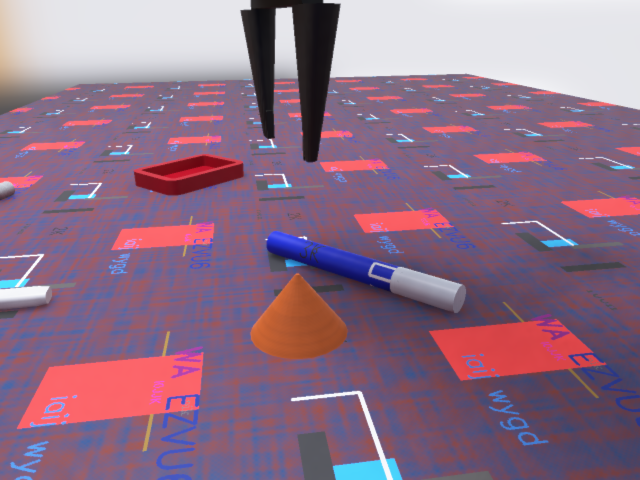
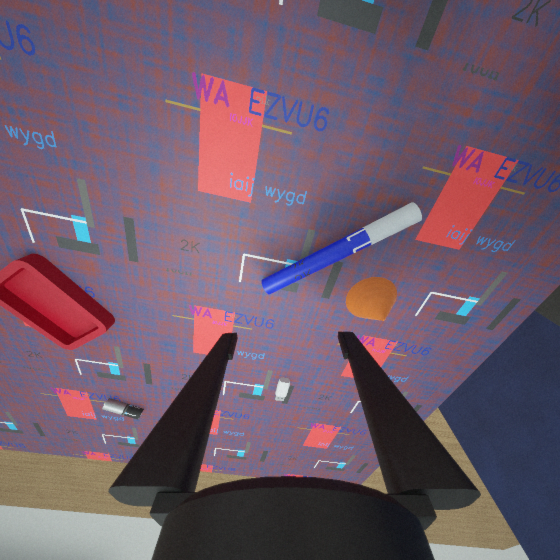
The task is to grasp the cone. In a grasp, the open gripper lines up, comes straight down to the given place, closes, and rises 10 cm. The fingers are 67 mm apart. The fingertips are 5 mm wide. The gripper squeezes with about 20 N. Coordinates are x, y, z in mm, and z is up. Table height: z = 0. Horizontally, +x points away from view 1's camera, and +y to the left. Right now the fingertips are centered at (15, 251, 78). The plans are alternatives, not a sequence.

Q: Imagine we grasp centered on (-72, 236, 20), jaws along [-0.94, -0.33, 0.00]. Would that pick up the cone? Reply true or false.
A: false

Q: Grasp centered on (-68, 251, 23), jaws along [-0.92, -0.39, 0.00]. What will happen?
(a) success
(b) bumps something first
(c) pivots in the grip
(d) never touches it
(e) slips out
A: e

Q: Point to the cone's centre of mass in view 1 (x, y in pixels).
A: (298, 316)

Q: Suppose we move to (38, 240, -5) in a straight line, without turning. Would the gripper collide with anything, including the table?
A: Yes
